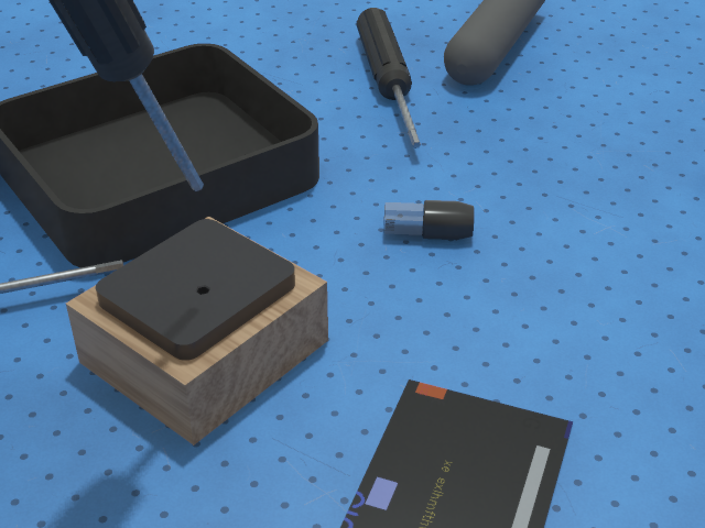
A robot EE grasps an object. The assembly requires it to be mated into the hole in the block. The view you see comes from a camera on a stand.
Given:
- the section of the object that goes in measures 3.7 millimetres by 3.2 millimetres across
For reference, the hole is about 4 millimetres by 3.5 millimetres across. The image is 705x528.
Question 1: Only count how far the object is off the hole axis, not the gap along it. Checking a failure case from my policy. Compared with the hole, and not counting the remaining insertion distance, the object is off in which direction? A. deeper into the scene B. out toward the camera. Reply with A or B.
A
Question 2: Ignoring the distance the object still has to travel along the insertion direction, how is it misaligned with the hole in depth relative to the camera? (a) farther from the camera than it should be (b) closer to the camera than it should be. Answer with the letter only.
a
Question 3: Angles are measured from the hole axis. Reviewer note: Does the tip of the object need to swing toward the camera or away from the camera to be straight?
The tip needs to swing 14° toward the camera.
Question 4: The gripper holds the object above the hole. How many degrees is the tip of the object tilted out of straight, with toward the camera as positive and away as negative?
-14°
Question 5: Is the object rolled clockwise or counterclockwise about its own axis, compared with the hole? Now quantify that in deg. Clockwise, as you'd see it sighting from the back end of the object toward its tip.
Hard to tell from this view: somewhere between 29° clockwise and 6° counterclockwise. I'd look again from closer, or from another side.
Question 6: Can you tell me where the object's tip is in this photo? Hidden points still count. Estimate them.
[198, 187]
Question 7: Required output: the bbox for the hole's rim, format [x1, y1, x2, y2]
[196, 285, 208, 293]
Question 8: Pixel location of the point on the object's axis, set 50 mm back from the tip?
[129, 66]
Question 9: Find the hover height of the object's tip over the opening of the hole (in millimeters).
37.4 mm
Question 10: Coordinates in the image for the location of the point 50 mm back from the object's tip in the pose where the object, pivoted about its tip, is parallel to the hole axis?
[180, 30]
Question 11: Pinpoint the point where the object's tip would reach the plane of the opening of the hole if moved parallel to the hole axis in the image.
[209, 285]
